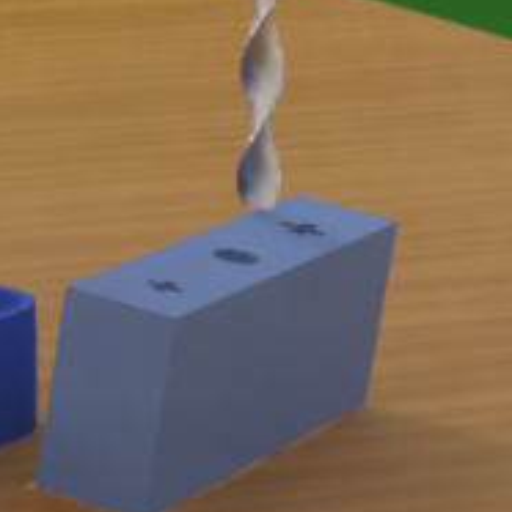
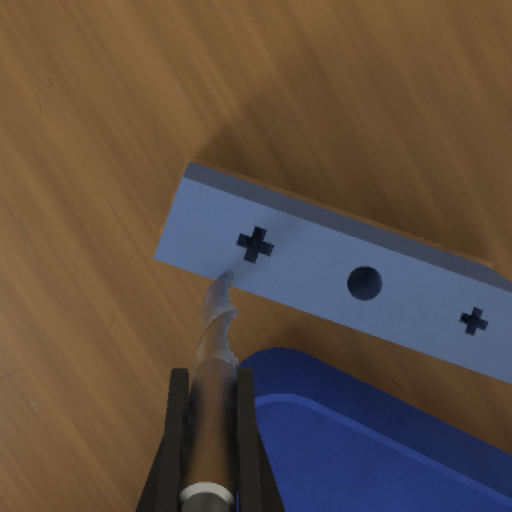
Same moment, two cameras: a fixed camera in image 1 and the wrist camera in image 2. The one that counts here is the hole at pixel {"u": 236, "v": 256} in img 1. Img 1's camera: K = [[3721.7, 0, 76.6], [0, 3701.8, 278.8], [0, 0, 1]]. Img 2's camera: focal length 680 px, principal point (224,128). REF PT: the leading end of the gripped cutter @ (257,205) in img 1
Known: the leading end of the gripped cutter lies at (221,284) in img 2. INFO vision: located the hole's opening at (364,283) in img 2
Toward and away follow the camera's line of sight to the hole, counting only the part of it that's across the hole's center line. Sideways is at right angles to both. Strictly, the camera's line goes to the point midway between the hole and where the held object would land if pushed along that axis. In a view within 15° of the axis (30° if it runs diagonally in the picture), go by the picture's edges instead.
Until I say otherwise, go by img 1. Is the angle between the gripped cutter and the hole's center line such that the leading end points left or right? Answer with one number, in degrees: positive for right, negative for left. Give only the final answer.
7.5

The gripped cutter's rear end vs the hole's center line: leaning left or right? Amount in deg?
left, 7.5°

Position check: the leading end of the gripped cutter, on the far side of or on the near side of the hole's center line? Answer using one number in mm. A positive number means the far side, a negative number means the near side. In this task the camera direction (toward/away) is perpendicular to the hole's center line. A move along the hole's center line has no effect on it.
35.4

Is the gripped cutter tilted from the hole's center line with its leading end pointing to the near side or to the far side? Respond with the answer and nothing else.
near side

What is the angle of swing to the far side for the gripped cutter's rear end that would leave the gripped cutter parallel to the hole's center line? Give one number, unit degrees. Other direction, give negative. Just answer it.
-2.0

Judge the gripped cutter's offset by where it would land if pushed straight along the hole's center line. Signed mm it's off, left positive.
-2.3 mm
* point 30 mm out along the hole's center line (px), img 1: (262,98)
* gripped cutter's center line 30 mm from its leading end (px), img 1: (262,51)
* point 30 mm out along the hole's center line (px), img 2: (395,324)
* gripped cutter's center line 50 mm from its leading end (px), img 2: (213,401)
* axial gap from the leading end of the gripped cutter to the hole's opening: 0.7 mm
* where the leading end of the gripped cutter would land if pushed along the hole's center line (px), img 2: (221,283)
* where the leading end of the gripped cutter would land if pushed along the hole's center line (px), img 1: (256,208)

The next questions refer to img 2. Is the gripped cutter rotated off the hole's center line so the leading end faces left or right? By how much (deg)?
right, 4.0°

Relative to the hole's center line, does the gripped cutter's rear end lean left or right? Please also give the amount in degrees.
left, 4.0°

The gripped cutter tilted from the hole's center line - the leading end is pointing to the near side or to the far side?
near side

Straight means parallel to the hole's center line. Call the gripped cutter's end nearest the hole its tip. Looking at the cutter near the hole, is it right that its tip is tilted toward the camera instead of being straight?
Yes
